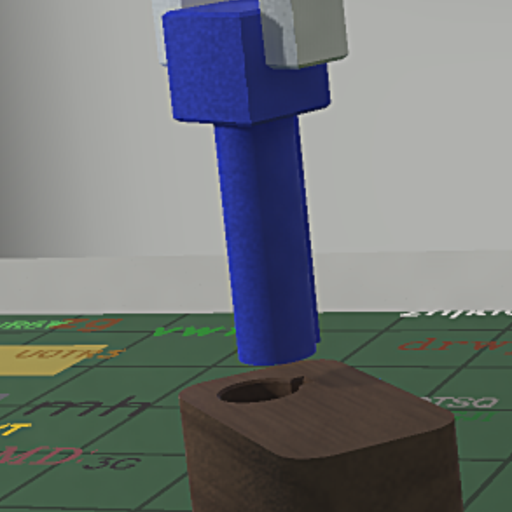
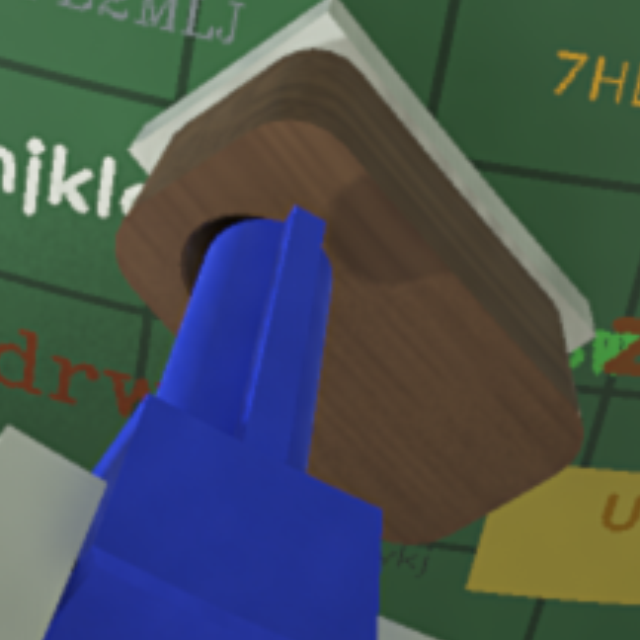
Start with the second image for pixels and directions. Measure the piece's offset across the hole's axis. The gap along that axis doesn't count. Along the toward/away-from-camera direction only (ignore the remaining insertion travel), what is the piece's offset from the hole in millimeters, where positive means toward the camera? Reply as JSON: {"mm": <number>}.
{"mm": 4.5}
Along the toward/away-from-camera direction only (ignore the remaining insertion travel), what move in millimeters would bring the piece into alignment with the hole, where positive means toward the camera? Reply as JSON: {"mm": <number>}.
{"mm": -4.5}
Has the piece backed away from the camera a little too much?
No
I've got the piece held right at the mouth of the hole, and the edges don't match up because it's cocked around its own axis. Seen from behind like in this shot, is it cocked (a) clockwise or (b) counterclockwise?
b
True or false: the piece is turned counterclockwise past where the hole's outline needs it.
True
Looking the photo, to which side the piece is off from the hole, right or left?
Right
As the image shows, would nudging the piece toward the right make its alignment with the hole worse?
Yes
